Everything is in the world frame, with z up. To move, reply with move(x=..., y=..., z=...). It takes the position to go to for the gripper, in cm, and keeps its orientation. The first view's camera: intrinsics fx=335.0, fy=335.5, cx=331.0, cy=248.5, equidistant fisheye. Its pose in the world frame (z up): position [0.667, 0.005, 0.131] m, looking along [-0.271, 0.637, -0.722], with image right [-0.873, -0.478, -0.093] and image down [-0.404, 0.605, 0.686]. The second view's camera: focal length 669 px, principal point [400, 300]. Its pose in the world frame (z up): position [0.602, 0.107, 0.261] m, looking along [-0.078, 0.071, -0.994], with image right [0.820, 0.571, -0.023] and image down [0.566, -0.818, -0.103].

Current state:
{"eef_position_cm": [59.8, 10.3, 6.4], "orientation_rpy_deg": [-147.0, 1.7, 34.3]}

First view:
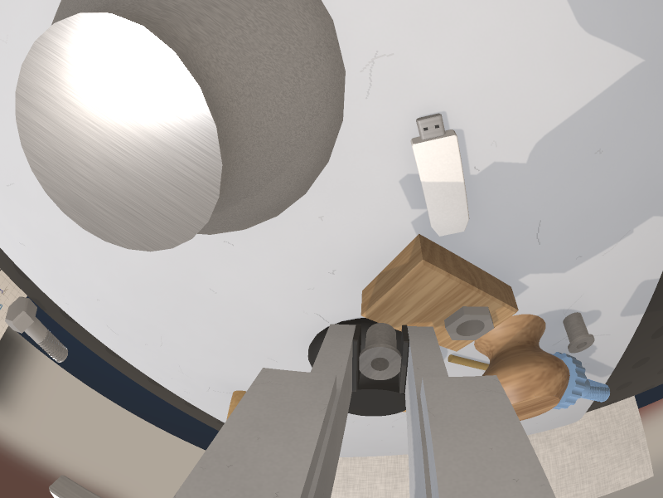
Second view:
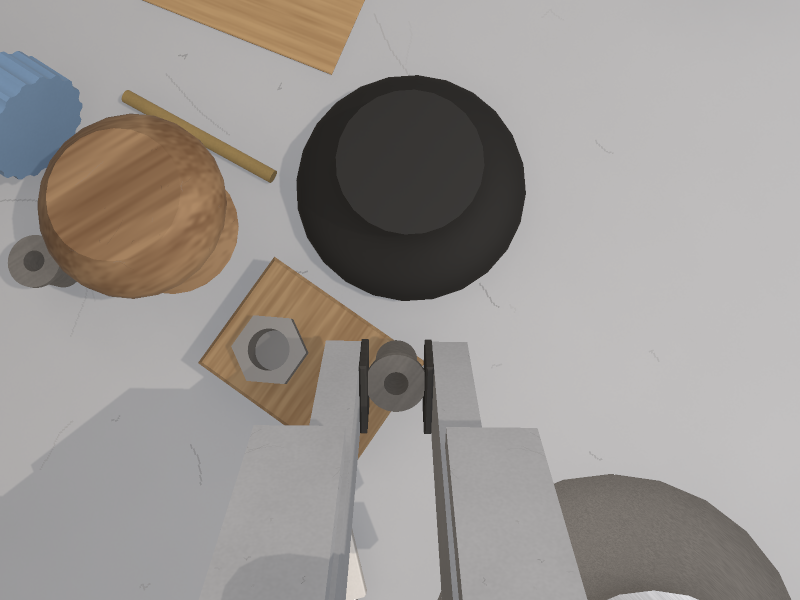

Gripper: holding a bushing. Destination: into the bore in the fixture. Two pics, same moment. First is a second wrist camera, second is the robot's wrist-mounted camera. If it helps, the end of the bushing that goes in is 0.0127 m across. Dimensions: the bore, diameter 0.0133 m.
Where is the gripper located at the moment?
[59.8, 10.3, 6.4]
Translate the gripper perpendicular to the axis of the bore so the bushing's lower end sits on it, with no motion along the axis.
move(x=56.3, y=8.3, z=6.4)
